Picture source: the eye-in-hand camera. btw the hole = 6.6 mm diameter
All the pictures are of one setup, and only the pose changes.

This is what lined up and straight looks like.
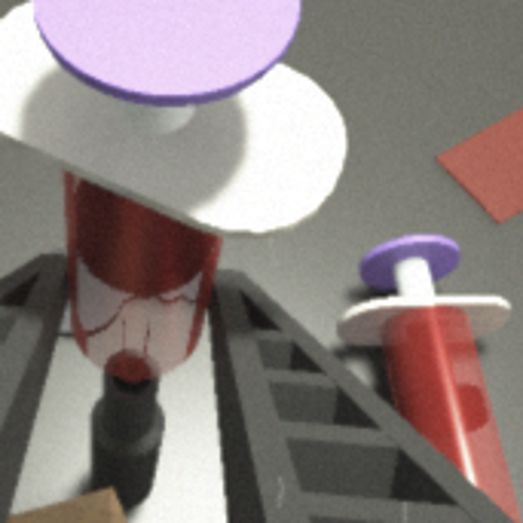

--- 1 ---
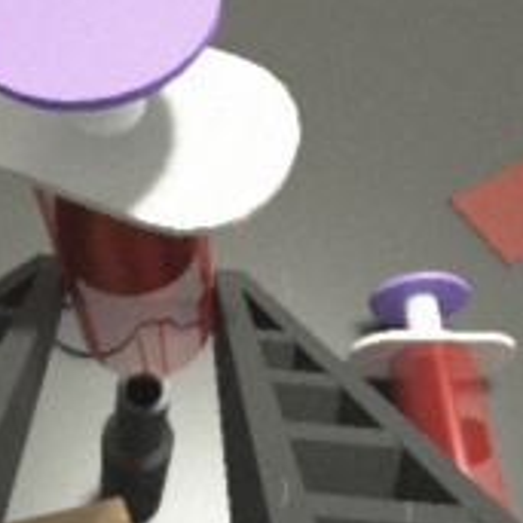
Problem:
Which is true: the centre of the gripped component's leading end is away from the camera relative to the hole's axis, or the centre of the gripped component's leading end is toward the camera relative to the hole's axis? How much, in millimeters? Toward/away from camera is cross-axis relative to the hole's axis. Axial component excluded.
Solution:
0 mm

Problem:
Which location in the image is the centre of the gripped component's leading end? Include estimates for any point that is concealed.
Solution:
(156, 373)

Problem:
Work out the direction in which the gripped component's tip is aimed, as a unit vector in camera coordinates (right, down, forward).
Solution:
[0.09, 0.51, 0.86]
